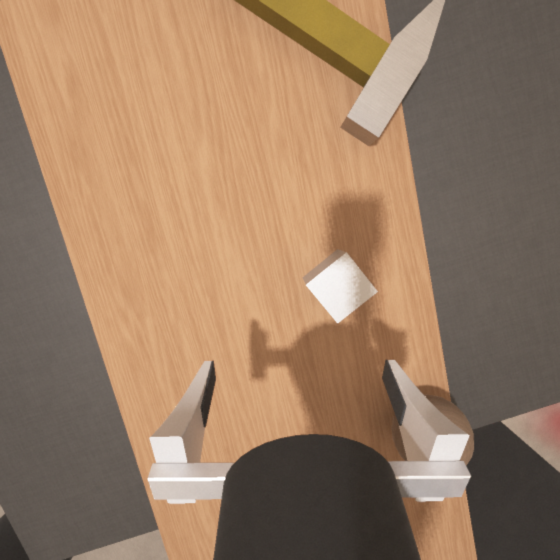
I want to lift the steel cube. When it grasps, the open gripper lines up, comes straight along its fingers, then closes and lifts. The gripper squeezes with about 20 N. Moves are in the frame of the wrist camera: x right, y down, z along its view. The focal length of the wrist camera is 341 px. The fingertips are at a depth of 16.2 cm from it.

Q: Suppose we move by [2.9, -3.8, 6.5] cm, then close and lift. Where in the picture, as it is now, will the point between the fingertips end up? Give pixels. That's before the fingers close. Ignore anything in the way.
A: [337, 286]

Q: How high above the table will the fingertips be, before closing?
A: 1.9 cm

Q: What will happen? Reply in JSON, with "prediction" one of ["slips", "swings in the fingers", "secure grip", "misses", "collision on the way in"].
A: {"prediction": "secure grip"}

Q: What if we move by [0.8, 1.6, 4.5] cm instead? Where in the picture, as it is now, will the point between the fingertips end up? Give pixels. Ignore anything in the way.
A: [308, 376]

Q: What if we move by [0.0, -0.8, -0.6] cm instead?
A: [300, 355]
